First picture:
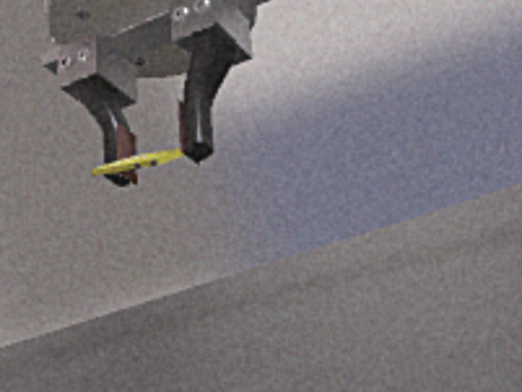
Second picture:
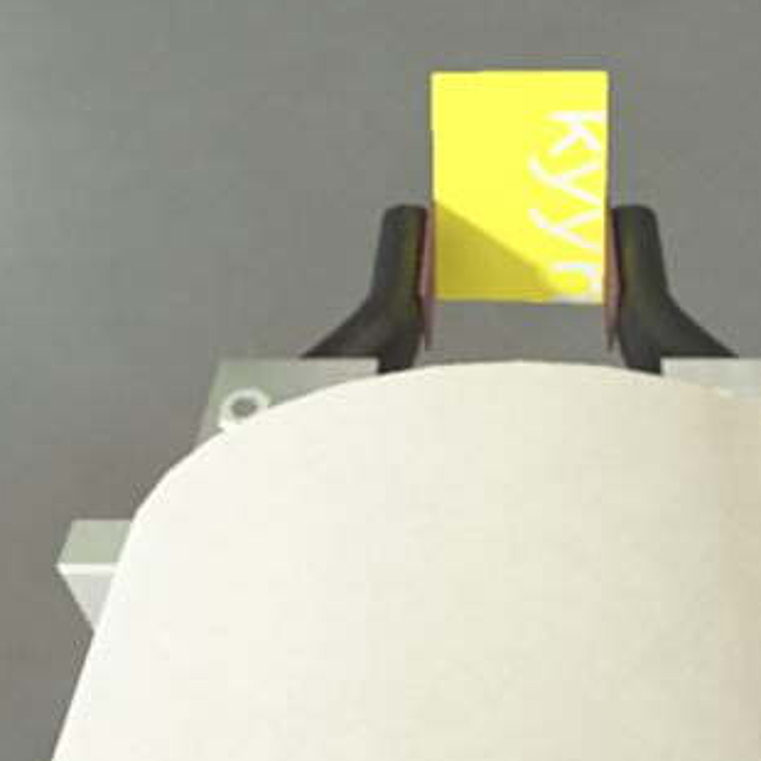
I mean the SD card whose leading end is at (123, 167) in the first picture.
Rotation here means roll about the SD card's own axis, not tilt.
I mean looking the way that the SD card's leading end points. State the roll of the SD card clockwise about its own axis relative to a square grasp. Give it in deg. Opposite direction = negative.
-8

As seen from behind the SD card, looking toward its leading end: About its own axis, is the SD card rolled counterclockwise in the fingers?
Yes

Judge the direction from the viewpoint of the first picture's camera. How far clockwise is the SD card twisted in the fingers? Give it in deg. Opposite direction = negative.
8

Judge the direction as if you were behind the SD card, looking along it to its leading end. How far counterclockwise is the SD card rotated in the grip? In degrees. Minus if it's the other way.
8
